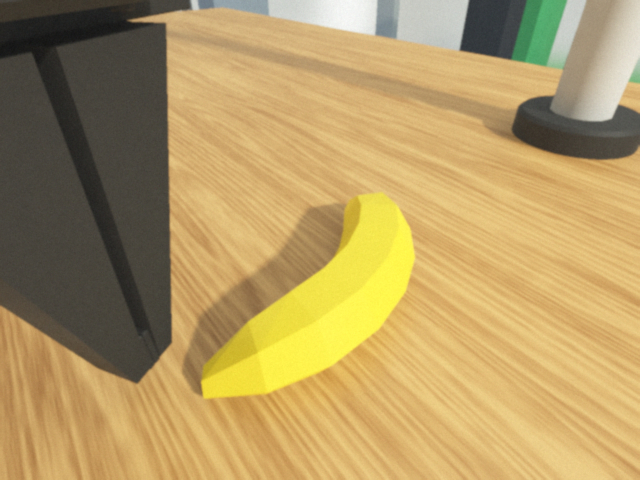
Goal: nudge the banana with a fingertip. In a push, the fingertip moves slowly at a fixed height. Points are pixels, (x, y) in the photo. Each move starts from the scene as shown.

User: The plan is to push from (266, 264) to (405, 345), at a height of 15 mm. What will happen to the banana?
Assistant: It slides, and turns counterclockwise by about 45° (seen from above).

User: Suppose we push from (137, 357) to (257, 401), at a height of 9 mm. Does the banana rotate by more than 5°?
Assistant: Yes

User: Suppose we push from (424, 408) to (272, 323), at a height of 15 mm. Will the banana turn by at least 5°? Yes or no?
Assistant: Yes

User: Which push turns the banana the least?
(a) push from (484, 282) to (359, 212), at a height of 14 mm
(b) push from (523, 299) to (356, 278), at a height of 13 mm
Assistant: (b)
